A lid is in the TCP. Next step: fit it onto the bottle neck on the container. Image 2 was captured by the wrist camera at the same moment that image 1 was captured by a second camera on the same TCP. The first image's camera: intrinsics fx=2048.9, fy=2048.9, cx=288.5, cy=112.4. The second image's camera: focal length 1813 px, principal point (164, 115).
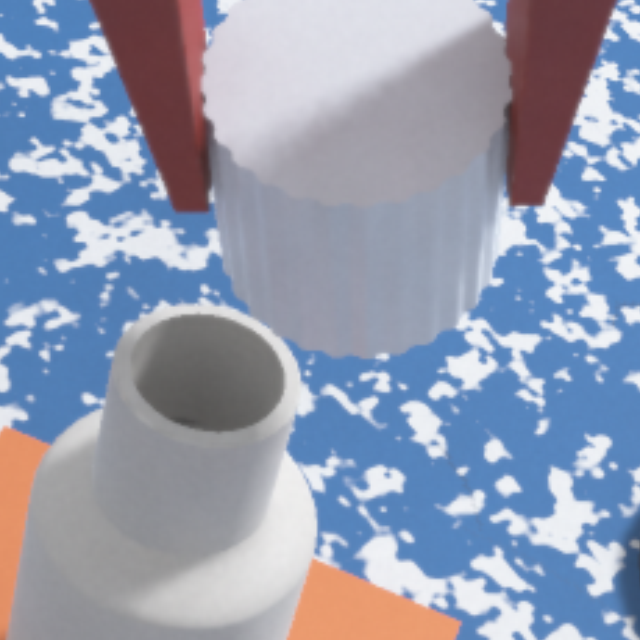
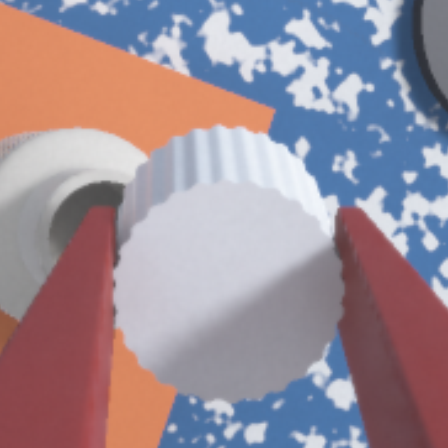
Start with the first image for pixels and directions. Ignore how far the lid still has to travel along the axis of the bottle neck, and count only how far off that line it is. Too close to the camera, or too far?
Too far.
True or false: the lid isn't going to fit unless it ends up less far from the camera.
True
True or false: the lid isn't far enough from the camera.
False
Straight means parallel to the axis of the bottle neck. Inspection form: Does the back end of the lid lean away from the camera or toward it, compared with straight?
The back end leans 16.8° toward the camera.
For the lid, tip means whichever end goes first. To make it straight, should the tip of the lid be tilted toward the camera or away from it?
The tip should be tilted 16.8° toward the camera.
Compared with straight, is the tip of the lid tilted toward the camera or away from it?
The tip is tilted 16.8° away from the camera.
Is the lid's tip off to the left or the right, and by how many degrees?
The right, 9.7°
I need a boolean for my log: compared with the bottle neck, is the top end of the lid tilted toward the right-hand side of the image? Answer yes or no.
no
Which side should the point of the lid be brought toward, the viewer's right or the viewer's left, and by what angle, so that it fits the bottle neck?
The viewer's left, 9.7°
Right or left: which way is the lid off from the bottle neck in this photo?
It's off to the right.
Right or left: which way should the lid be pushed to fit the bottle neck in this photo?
It should be pushed to the left.
